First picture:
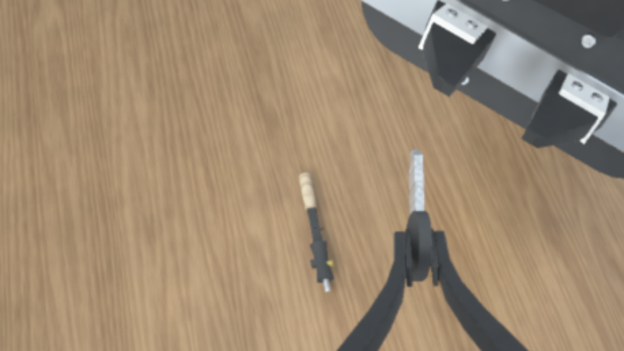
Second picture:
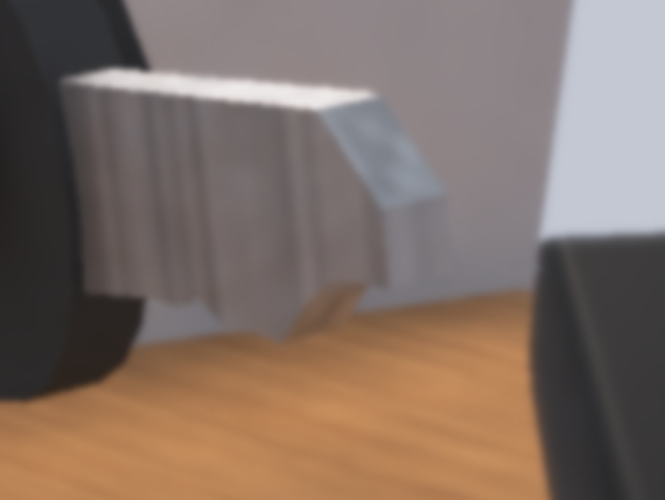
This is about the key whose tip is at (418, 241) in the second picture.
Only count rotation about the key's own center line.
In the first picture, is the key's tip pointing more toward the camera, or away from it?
away
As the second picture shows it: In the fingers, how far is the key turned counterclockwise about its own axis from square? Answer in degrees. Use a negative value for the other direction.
10.8
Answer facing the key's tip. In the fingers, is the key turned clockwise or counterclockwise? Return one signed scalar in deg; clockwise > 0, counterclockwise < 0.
-10.8
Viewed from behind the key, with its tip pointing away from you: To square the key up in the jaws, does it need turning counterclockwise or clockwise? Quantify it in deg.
10.8 degrees counterclockwise
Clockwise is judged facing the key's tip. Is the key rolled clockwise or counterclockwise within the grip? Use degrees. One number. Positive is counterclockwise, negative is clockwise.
10.8
